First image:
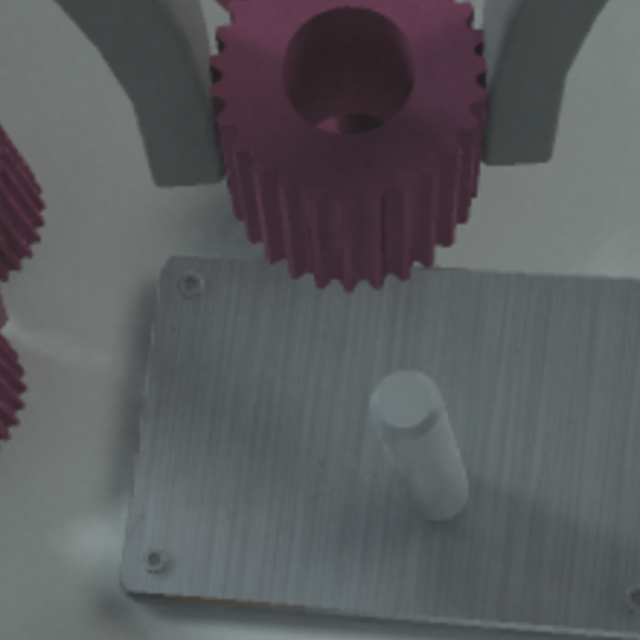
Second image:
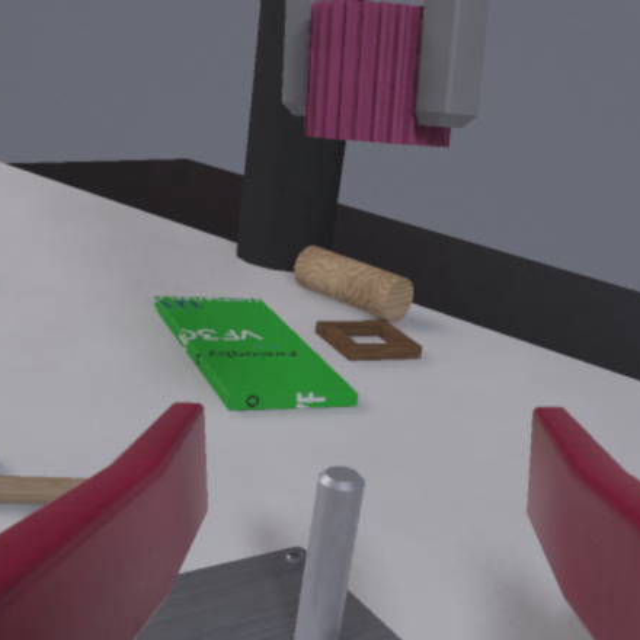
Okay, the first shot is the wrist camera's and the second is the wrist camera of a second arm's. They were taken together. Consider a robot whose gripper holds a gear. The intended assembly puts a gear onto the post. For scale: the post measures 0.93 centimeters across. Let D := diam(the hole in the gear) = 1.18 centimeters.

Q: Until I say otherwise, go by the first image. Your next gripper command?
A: Tilt the gear's top 6.8° left and 2.8° away from the camera, pivoting on its lower end. Shift the gear 3 mm left and 1 mm towards the camera. Then push it straight on.
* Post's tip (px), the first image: (404, 402)
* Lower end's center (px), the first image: (352, 171)
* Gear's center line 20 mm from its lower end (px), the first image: (348, 72)
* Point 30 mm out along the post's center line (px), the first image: (372, 315)
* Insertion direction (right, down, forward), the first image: [0.16, 0.13, 0.98]
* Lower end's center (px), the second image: (377, 141)
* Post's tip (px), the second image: (342, 473)
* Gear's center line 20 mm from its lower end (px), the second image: (386, 13)
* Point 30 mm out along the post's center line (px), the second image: (366, 328)
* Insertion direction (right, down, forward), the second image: [-0.16, 0.91, 0.39]
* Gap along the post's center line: 63 mm
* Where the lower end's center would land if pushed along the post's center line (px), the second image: (326, 470)
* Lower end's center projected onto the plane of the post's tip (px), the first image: (424, 386)
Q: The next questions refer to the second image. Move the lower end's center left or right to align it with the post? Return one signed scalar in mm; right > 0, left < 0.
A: 3
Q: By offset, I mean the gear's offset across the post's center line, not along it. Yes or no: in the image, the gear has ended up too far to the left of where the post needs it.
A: Yes
